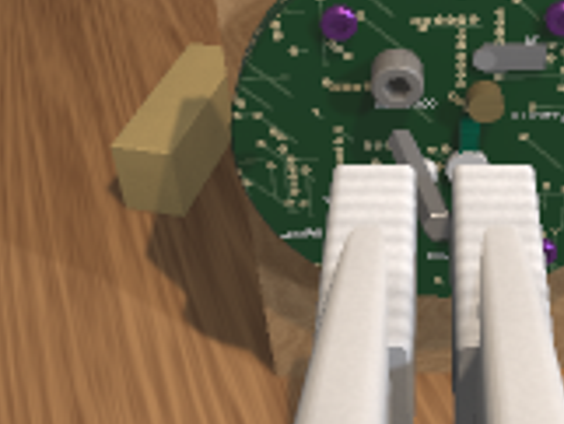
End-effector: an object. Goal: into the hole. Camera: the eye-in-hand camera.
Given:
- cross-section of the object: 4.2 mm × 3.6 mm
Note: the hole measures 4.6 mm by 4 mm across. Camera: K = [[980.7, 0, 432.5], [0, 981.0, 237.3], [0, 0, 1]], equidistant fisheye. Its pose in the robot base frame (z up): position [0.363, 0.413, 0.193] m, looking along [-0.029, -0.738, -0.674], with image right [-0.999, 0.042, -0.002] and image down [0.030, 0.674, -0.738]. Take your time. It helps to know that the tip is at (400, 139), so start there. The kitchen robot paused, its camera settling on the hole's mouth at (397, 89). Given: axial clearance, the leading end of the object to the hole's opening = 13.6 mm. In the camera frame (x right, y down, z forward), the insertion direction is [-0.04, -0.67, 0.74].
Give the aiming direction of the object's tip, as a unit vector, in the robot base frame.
[0.12, -0.94, -0.32]

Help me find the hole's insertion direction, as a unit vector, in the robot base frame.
[0.00, -1.00, 0.00]

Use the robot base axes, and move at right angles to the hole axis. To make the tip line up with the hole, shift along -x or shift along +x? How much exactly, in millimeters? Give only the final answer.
0 mm

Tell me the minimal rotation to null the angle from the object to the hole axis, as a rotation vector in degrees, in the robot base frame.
[-19, 0, -7]

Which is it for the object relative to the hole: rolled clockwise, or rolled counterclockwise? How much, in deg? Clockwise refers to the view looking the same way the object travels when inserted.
Hard to tell from this view: somewhere between 31° clockwise and 10° counterclockwise. I'd look again from closer, or from another side.

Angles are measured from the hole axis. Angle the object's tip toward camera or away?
toward

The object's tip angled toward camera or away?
away

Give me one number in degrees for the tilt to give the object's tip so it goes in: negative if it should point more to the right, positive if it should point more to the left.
-7°

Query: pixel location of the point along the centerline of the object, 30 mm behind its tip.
(431, 208)

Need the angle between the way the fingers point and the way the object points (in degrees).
22°

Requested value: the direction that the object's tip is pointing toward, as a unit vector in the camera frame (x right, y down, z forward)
[-0.16, -0.39, 0.91]

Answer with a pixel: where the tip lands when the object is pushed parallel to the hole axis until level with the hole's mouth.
(399, 91)
